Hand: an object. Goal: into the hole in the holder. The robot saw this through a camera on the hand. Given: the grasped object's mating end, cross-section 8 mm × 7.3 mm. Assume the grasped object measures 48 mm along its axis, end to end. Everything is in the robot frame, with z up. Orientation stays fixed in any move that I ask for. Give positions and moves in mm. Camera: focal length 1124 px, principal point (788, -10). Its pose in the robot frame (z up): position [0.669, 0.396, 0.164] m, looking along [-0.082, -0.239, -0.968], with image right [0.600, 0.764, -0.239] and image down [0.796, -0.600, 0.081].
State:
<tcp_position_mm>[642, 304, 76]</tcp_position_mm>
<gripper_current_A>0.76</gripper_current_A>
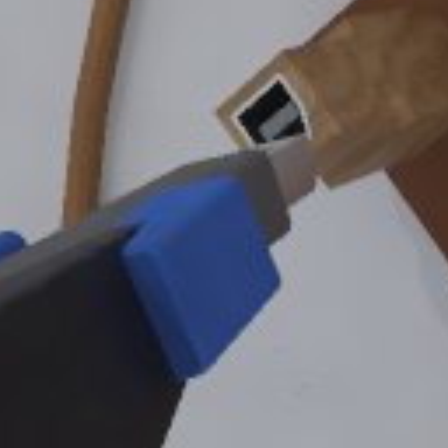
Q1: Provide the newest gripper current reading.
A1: 0.76 A
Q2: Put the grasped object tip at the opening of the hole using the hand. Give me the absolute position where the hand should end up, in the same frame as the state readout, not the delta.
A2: [635, 303, 72]
